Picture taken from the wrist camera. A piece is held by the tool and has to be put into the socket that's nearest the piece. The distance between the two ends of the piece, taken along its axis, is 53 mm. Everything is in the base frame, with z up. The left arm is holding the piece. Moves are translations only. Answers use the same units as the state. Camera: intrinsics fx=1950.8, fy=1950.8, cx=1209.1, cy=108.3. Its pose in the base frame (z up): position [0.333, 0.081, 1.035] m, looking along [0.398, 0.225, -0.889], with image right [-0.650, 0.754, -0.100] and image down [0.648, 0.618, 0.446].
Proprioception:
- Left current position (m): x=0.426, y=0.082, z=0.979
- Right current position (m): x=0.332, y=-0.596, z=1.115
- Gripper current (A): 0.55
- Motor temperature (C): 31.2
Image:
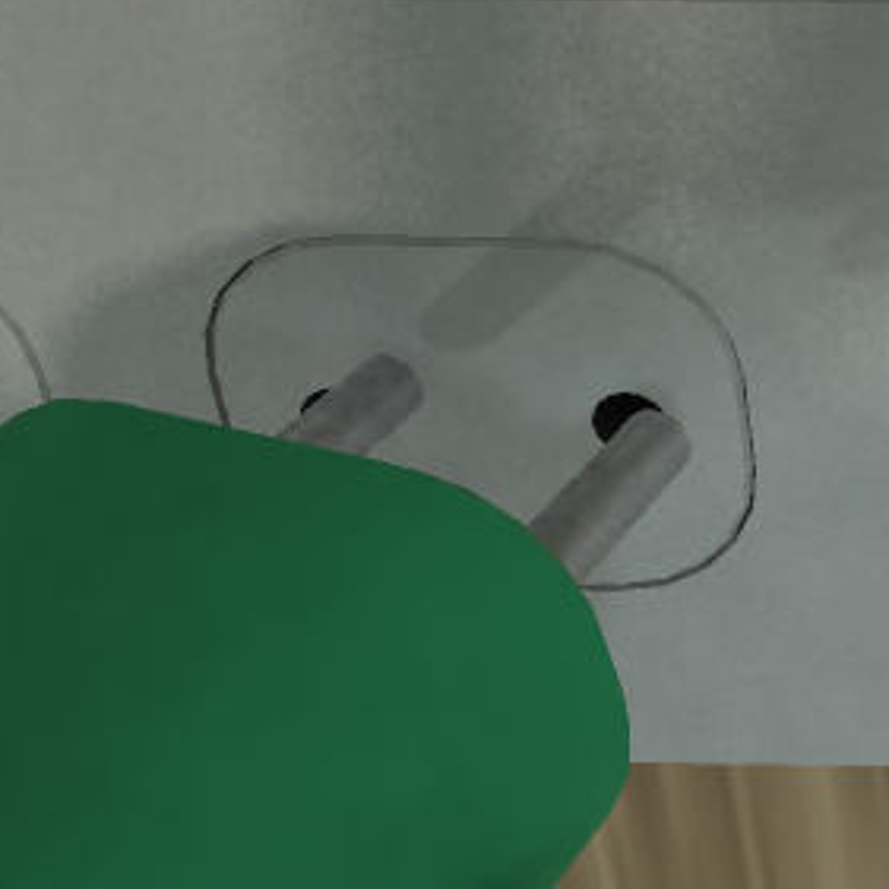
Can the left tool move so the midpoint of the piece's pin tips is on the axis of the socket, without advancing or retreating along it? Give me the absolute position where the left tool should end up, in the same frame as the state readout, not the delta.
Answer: x=0.433, y=0.081, z=0.979
